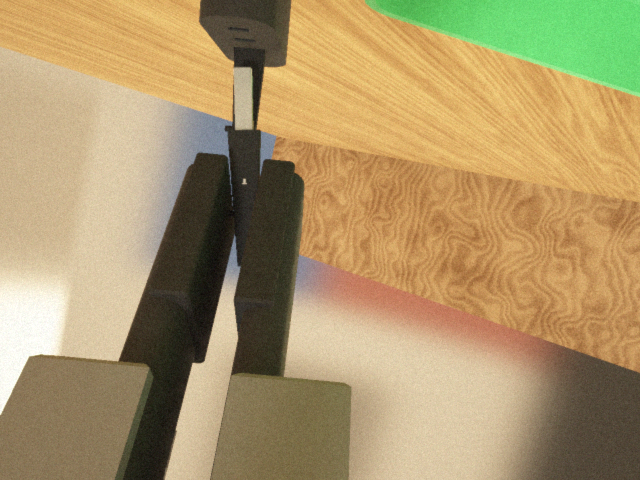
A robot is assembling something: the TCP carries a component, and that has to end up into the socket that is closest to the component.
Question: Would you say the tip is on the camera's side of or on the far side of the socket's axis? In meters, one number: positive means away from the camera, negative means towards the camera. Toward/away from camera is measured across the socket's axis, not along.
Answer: 0.000

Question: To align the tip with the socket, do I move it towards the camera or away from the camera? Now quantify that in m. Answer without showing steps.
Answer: 0.000 m

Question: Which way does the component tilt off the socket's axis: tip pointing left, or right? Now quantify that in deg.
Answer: Left, 6°

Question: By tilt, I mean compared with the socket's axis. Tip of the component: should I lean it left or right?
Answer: Right.

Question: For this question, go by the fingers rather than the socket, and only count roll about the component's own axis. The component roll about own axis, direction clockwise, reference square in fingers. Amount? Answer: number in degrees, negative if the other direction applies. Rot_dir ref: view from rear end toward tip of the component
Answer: 0

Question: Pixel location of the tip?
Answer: (242, 68)

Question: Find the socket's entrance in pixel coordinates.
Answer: (245, 40)

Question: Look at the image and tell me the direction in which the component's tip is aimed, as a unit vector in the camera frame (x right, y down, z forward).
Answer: [-0.01, -0.99, -0.11]

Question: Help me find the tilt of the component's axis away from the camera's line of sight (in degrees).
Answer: 78°

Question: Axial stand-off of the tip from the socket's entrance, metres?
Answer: 0.006 m

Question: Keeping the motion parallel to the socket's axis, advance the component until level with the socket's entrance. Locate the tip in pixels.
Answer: (245, 40)

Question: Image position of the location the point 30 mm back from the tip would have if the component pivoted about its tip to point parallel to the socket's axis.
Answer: (232, 205)
